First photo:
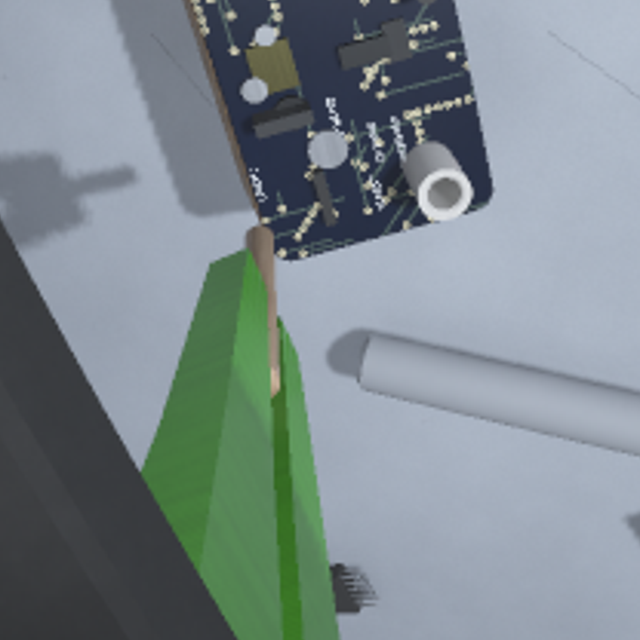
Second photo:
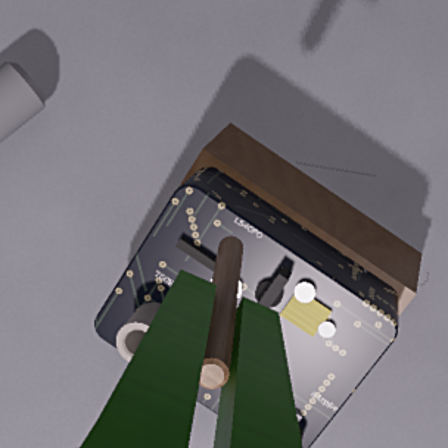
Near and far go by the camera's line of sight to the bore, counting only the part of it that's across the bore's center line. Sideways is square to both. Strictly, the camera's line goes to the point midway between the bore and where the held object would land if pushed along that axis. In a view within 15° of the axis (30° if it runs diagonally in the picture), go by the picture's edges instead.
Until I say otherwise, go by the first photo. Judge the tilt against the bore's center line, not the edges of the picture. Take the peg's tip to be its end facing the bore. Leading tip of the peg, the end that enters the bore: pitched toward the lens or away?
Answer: Away

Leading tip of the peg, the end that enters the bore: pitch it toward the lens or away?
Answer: Toward the lens

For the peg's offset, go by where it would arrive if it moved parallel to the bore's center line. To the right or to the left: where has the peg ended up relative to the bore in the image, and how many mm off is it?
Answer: To the left, 31 mm
